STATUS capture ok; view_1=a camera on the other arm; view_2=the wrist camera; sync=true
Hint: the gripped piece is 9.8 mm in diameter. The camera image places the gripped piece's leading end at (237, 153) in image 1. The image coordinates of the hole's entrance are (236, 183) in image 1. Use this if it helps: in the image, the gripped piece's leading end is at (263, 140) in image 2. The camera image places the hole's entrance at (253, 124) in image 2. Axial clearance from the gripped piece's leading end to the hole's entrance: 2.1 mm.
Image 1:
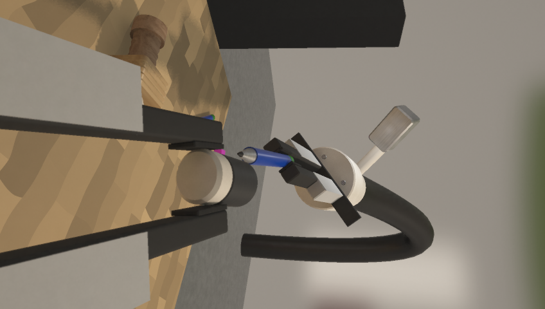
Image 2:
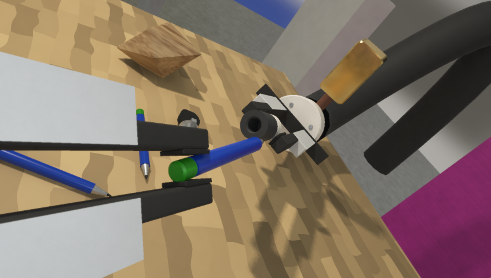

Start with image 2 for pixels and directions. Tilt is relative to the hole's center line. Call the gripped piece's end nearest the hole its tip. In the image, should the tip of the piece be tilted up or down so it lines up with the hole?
down
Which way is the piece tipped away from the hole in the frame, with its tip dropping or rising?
rising
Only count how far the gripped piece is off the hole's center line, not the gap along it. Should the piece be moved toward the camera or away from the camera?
away from the camera
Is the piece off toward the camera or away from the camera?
toward the camera
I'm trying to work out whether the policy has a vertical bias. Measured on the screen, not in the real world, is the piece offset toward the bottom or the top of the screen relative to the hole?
Bottom
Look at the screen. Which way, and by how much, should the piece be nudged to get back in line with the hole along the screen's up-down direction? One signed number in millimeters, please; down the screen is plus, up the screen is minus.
-10.5 mm
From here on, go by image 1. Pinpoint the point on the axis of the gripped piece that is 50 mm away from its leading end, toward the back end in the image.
(268, 158)
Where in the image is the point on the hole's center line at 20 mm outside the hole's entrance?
(254, 186)
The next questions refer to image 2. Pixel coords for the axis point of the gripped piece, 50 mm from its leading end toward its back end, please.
(232, 152)
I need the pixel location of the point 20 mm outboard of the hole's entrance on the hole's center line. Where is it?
(242, 122)
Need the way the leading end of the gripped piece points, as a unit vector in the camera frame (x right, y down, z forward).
[0.43, -0.13, 0.90]
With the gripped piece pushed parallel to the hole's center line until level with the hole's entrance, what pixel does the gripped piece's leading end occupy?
(265, 141)
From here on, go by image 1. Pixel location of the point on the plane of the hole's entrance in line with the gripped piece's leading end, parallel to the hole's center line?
(235, 153)
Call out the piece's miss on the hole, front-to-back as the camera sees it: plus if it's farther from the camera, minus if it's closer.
+5.1 mm
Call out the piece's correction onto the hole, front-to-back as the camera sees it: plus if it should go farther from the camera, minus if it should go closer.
-5.1 mm
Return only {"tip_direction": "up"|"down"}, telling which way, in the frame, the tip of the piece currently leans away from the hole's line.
{"tip_direction": "down"}
